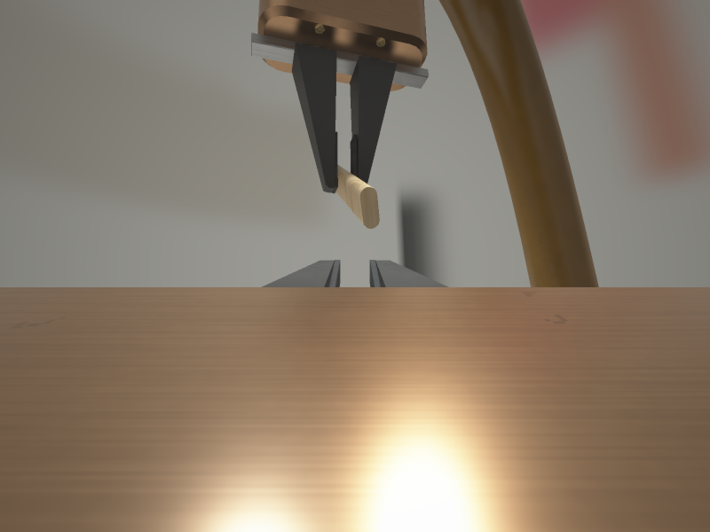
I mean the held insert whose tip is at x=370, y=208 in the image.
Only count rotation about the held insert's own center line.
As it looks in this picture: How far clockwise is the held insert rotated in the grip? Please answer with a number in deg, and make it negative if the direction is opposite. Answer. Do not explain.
-15
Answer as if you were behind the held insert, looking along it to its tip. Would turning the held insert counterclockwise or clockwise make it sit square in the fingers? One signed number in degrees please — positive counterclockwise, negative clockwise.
15
